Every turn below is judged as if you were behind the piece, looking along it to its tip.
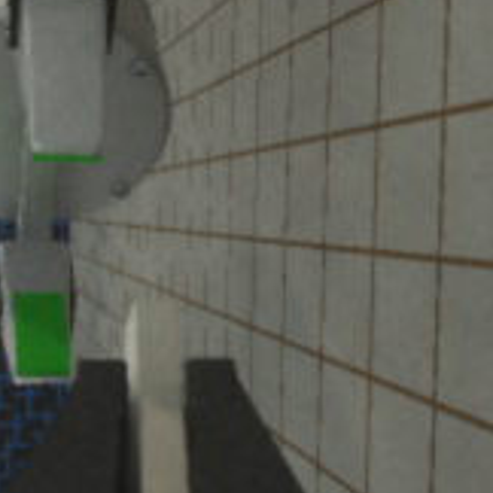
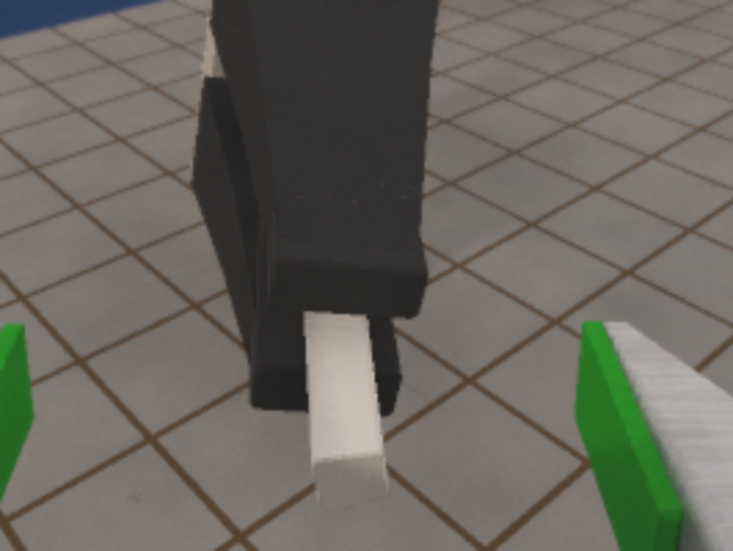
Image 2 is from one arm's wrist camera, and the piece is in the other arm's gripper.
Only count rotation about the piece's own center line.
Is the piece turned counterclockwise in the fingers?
No
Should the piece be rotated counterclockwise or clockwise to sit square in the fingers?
Counterclockwise
